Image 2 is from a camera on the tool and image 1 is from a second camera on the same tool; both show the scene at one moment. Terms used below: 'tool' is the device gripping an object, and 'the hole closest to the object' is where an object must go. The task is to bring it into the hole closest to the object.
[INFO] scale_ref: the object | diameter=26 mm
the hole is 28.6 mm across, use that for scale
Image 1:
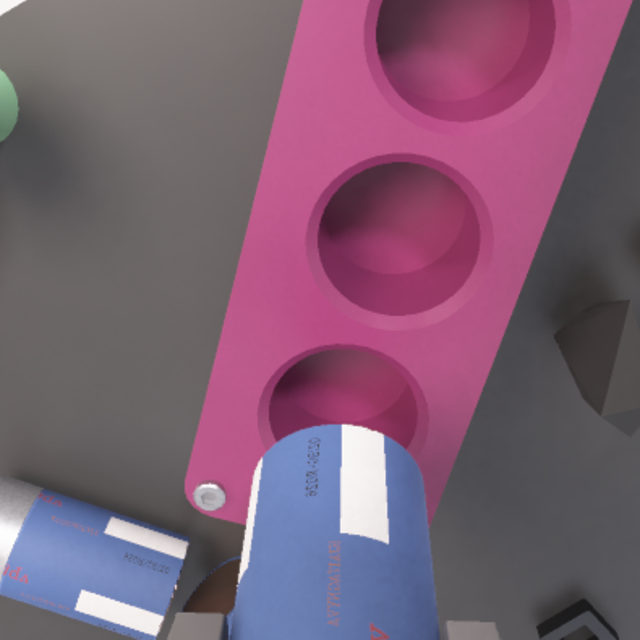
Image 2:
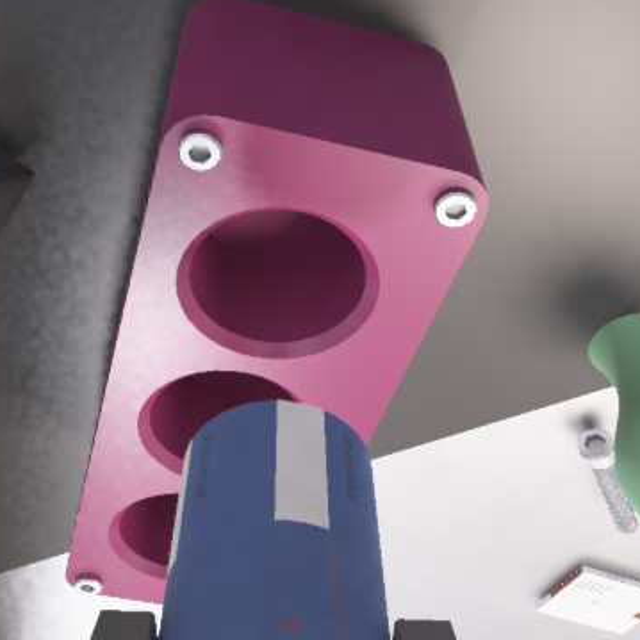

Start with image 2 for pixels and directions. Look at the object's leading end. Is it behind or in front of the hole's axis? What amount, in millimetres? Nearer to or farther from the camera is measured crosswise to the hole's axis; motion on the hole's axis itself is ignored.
behind, 6.6 mm

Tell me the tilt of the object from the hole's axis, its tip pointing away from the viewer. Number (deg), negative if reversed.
9

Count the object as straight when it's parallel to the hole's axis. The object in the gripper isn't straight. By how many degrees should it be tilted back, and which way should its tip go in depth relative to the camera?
9°, tip toward the camera
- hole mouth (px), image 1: (342, 421)
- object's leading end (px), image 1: (338, 489)
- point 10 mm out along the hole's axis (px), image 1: (341, 451)
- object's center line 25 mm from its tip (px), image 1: (335, 633)
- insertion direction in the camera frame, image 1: [0.04, -0.35, 0.94]
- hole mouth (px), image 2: (277, 288)
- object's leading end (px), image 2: (277, 471)
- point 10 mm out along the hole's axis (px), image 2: (277, 332)
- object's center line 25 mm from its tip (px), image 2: (274, 630)
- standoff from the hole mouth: 30.4 mm
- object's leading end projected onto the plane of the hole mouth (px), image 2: (278, 318)
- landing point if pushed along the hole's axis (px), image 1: (341, 390)

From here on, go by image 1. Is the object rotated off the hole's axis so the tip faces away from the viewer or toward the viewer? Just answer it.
toward
